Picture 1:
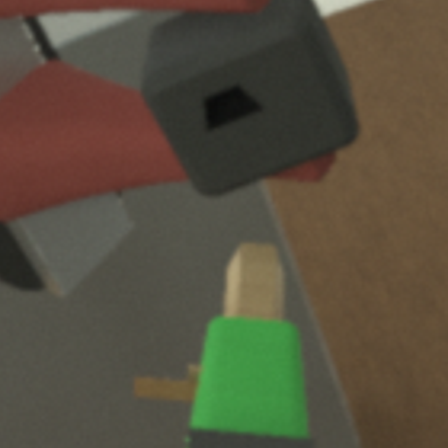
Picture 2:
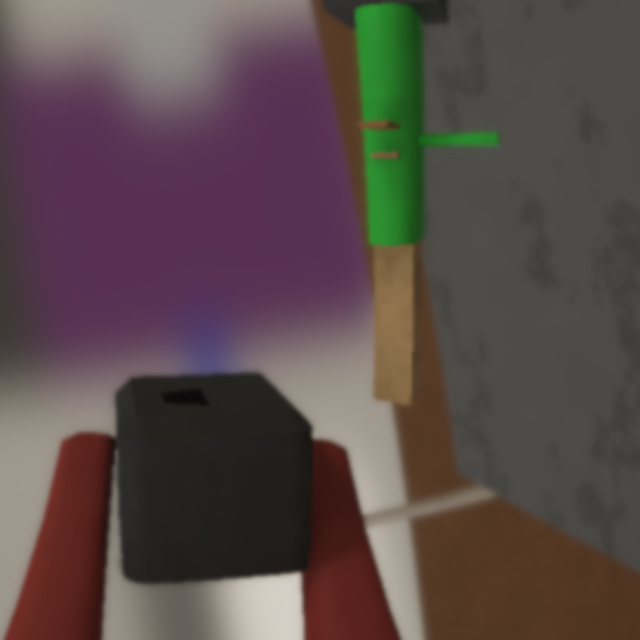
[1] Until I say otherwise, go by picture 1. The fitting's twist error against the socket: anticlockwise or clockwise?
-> The twist error is clockwise.
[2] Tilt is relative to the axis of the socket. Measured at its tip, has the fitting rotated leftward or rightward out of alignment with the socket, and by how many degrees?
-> Rightward, 2°
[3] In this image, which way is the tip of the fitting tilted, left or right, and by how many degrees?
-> Right, 2 degrees
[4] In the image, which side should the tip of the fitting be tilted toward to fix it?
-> Left
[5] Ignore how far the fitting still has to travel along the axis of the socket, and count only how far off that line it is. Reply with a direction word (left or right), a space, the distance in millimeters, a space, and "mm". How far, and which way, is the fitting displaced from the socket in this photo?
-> right 3.2 mm
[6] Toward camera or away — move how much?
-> 21.6 mm toward the camera.
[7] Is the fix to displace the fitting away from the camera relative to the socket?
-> No
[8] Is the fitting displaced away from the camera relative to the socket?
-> Yes
